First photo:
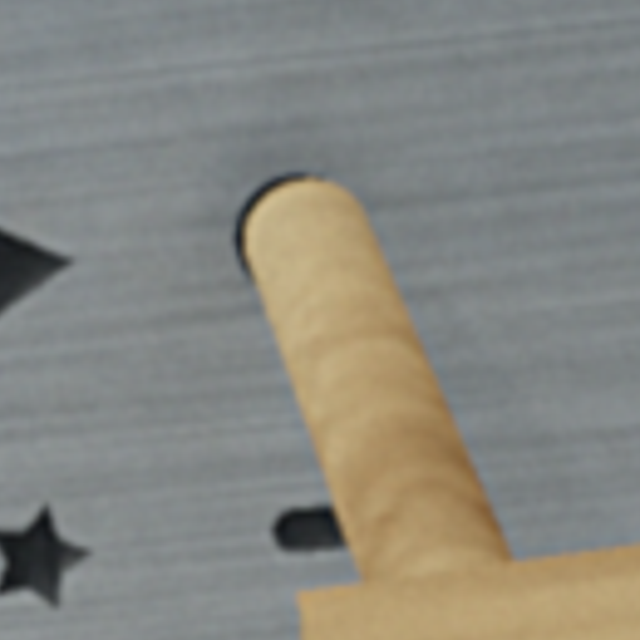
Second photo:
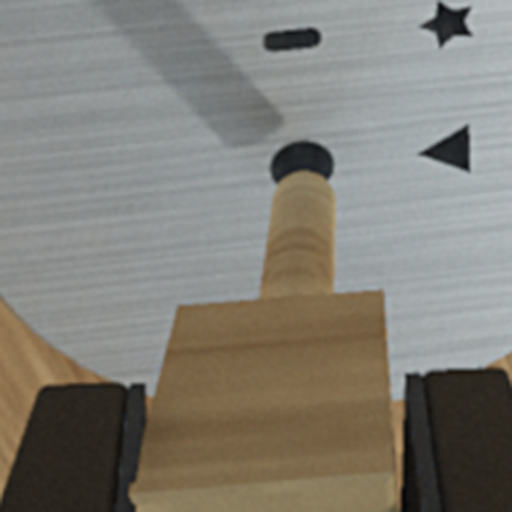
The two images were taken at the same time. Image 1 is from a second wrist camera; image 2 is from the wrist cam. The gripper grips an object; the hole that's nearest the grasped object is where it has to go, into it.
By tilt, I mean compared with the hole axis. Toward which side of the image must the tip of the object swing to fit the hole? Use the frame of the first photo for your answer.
Right
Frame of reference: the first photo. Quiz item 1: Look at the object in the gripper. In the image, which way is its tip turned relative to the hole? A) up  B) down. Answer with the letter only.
A
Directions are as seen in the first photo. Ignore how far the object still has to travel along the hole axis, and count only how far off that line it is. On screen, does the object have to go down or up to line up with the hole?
Down
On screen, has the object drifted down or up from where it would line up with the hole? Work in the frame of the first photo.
Up
